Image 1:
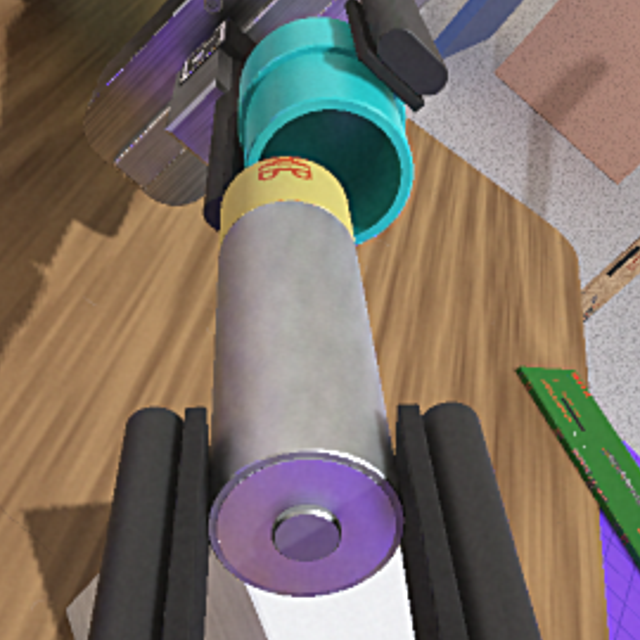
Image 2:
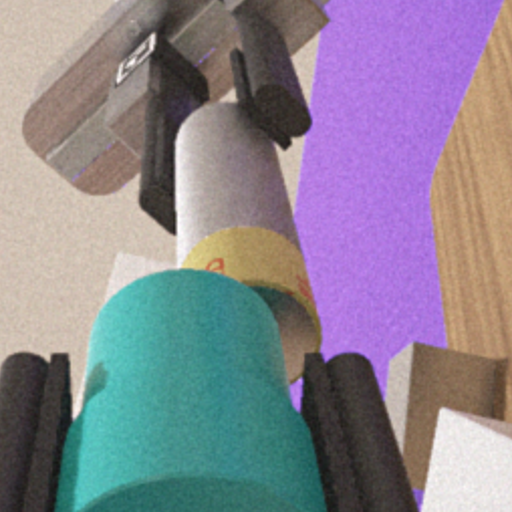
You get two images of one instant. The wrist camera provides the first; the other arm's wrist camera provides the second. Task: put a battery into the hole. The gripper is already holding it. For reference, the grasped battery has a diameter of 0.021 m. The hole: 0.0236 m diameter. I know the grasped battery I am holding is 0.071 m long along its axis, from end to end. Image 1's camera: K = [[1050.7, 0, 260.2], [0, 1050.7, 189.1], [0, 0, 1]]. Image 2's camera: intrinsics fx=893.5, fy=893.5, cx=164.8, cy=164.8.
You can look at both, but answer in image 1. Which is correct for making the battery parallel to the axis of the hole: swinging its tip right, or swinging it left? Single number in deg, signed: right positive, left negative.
1
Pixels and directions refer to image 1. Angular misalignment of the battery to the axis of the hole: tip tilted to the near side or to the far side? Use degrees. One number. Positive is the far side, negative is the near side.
-1
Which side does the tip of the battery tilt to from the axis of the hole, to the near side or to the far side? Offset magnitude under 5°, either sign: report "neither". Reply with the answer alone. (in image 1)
neither
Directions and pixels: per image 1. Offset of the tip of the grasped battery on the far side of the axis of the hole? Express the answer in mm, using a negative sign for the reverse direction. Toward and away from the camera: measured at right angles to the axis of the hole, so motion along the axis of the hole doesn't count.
5.7
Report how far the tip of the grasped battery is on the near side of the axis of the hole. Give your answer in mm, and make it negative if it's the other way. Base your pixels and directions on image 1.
-5.7
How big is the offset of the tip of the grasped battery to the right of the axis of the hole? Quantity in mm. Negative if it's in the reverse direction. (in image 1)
-7.7
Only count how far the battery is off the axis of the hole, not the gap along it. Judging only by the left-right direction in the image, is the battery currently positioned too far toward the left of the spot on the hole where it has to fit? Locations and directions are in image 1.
Yes
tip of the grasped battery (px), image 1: [284, 213]
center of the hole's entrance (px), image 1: [328, 177]
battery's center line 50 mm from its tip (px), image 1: [297, 407]
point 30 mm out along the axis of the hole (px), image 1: [341, 269]
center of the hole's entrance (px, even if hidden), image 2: [184, 347]
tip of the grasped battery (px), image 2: [250, 341]
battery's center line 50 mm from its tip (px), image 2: [230, 187]
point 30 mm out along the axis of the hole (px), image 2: [181, 239]
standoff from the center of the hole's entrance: 0.4 mm
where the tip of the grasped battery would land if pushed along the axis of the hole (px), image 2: [251, 343]
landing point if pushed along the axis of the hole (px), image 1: [284, 212]
